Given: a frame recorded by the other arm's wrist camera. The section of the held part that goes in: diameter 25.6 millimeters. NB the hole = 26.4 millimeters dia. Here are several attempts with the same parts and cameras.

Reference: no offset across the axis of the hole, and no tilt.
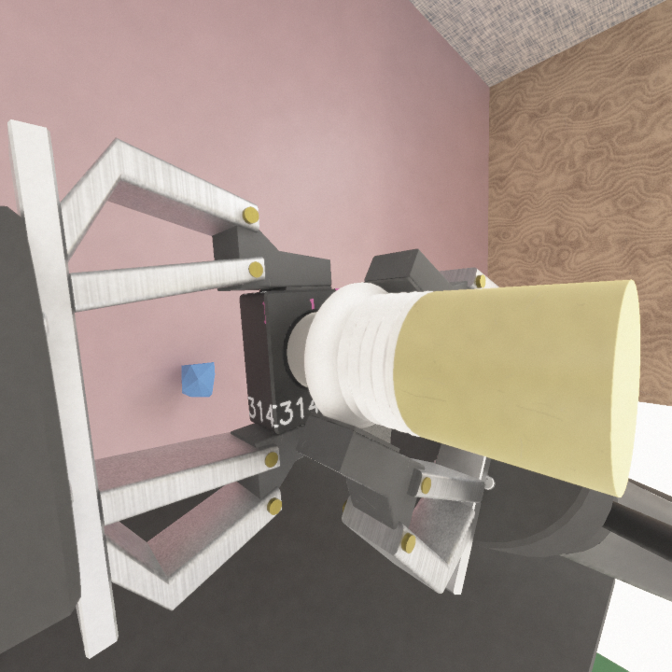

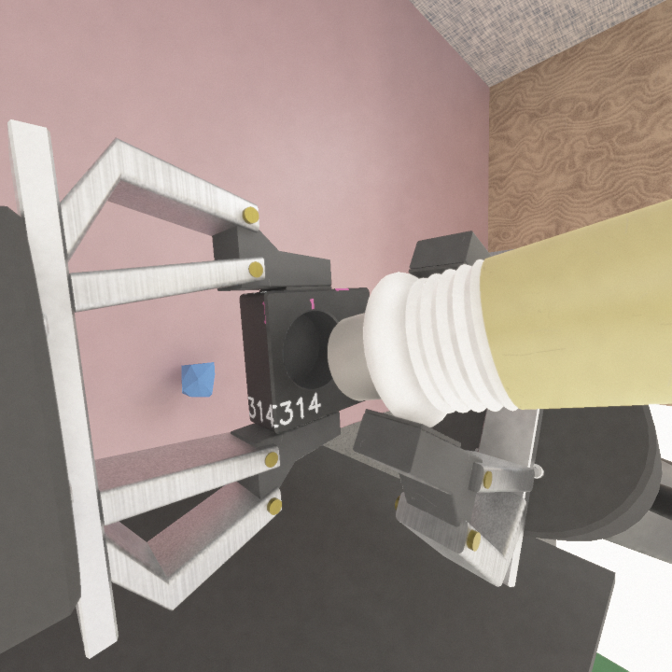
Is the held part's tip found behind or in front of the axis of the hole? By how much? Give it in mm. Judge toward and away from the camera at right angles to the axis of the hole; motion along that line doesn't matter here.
3.3 mm behind
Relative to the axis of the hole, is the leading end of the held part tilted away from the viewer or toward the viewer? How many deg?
5° toward
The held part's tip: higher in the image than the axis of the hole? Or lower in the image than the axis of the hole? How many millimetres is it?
1.4 mm lower
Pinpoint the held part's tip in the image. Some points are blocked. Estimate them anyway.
[353, 358]
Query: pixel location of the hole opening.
[316, 350]
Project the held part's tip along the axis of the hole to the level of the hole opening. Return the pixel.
[323, 354]

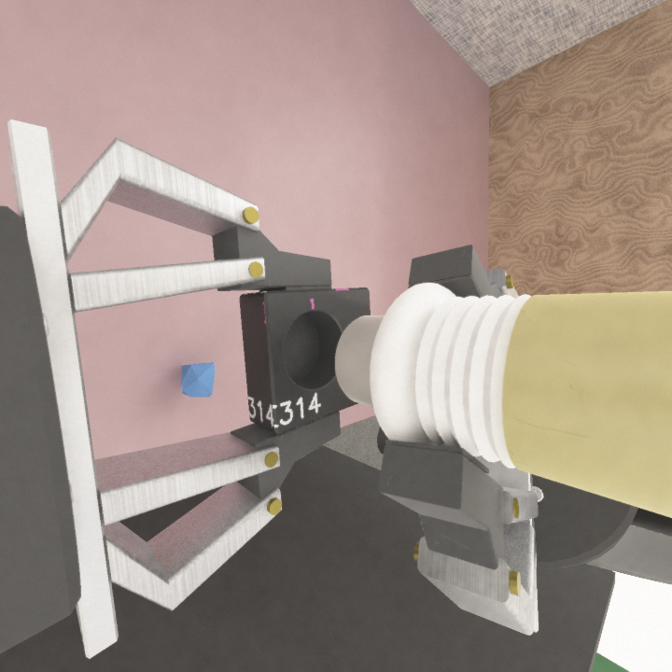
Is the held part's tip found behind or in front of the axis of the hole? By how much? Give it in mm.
1.8 mm behind
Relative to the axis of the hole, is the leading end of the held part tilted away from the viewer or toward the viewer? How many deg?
1° toward
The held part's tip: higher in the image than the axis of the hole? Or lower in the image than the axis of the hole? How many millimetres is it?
0.9 mm lower
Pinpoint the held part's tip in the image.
[364, 358]
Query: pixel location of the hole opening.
[316, 350]
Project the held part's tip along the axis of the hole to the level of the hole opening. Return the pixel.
[320, 353]

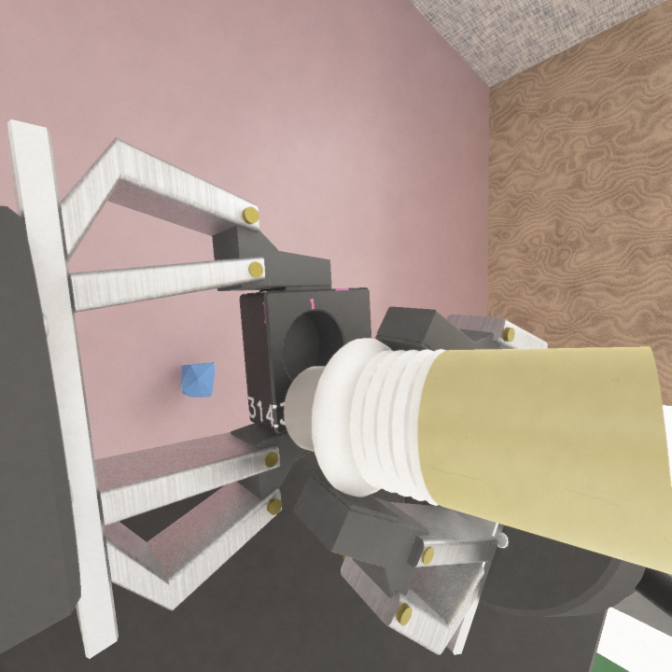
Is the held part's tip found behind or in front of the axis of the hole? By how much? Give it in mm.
0.3 mm in front
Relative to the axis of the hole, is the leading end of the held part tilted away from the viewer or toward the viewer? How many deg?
5° toward
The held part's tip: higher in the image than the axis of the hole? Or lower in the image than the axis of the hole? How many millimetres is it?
18.1 mm lower
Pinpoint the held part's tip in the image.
[313, 406]
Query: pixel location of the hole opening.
[316, 350]
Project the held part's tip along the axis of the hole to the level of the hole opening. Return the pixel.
[304, 404]

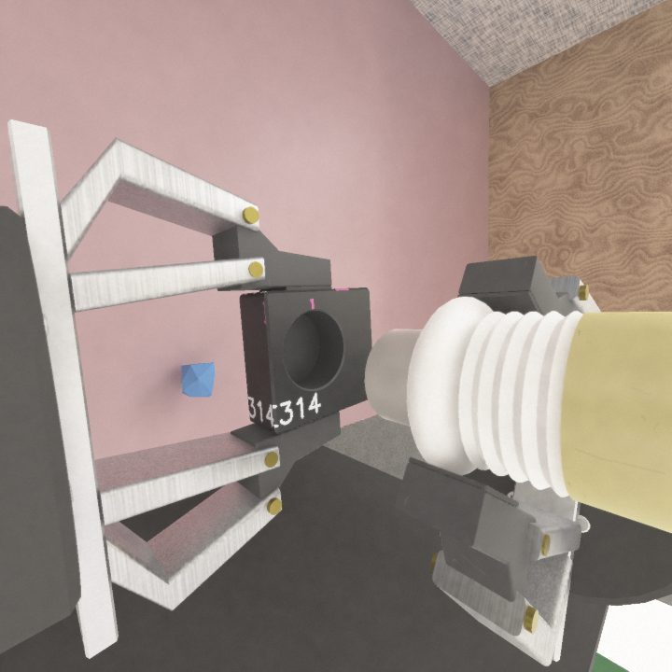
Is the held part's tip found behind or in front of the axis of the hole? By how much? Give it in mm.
5.9 mm behind
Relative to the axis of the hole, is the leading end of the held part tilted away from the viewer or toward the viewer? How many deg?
0°
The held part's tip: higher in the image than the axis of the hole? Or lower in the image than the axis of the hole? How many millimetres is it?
4.0 mm lower
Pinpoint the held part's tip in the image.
[393, 373]
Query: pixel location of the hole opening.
[316, 350]
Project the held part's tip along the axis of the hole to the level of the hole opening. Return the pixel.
[328, 363]

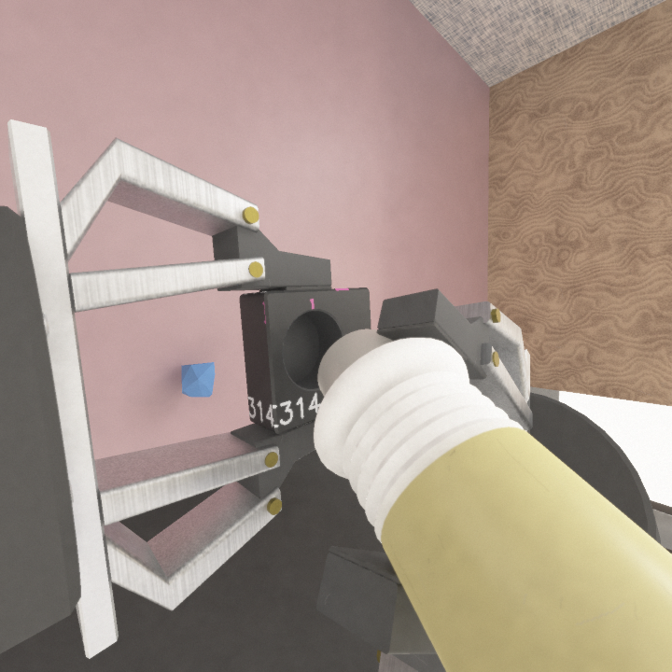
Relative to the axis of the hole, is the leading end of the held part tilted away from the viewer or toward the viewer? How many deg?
12° away
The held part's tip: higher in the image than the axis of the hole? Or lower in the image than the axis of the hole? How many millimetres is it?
3.1 mm lower
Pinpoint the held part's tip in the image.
[357, 365]
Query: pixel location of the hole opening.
[316, 350]
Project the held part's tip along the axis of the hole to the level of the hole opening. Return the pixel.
[316, 359]

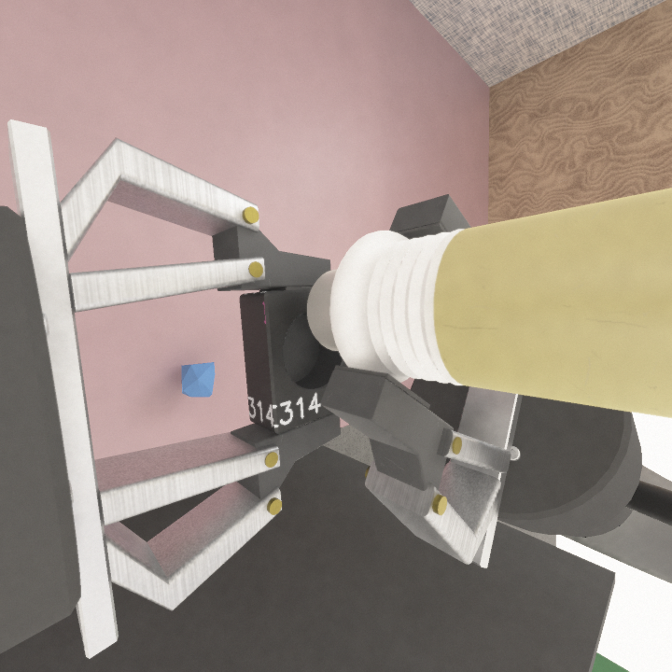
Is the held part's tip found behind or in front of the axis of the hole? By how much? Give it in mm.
0.6 mm behind
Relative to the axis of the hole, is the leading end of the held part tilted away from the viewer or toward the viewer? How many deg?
0°
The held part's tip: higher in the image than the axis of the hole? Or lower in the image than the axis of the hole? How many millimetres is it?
13.2 mm higher
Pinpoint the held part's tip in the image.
[336, 310]
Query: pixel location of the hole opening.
[316, 350]
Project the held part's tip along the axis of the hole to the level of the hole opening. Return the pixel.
[320, 310]

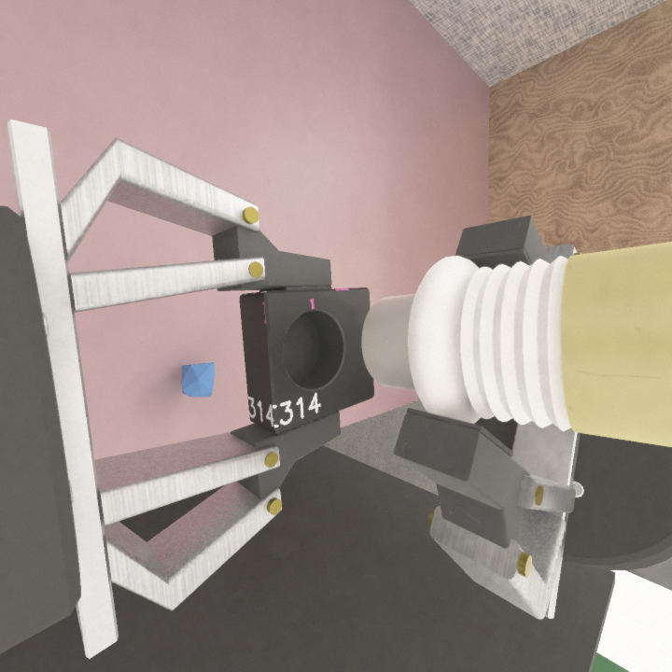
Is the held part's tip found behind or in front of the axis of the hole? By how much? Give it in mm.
4.6 mm behind
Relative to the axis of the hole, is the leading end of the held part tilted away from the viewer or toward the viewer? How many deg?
4° toward
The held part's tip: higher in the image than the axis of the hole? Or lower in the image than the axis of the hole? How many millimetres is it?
4.6 mm higher
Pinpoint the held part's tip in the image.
[387, 341]
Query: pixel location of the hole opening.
[316, 350]
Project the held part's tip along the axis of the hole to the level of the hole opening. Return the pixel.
[328, 337]
